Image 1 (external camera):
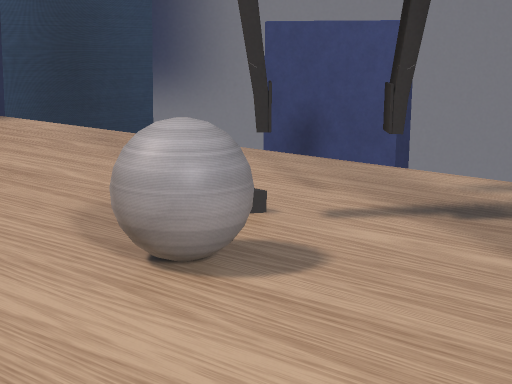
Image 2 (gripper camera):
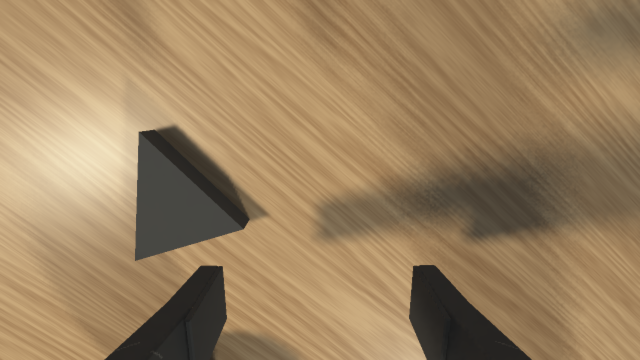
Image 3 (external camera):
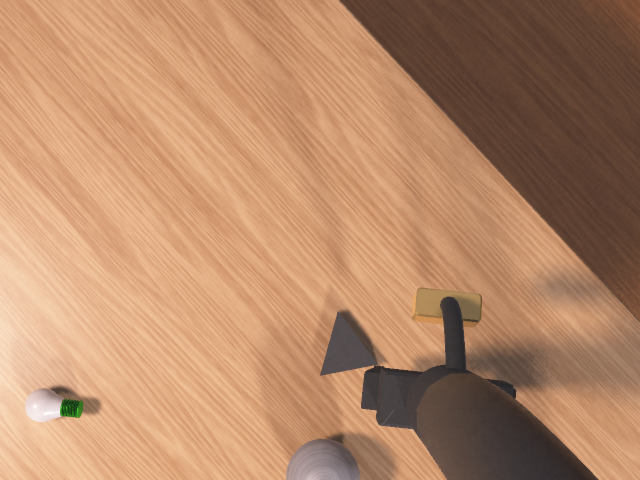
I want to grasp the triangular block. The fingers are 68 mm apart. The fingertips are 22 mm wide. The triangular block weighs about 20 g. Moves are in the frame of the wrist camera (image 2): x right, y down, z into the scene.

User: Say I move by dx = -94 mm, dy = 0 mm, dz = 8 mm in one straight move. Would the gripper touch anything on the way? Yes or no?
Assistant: No
